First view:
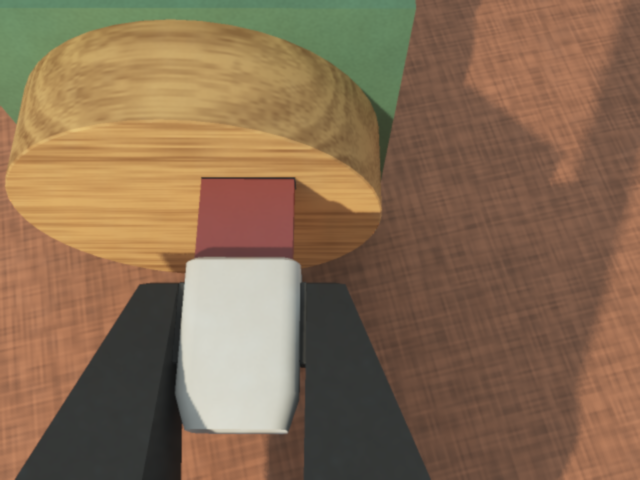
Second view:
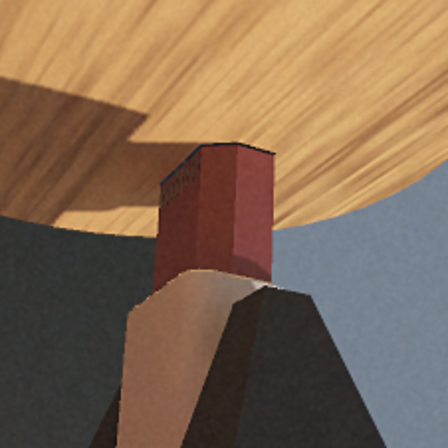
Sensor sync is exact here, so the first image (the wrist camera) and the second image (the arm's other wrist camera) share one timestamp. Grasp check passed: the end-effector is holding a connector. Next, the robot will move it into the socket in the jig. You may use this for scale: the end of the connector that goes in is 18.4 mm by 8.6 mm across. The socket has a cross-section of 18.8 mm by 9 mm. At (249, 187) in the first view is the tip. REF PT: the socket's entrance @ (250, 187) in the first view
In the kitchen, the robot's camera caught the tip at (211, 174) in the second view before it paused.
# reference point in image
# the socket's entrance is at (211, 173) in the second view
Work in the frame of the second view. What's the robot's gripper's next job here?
It's lined up and straight, so guide it straight in.
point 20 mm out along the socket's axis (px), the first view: (245, 279)
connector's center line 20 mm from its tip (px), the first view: (245, 280)
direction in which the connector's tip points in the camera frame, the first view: [0.00, -0.93, 0.37]
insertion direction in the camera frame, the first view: [0.00, -0.93, 0.37]
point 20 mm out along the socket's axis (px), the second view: (203, 319)
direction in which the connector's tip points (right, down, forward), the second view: [0.00, -0.93, 0.38]
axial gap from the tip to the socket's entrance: 0.2 mm
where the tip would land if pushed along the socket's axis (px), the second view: (211, 173)
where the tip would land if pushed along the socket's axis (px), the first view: (250, 187)
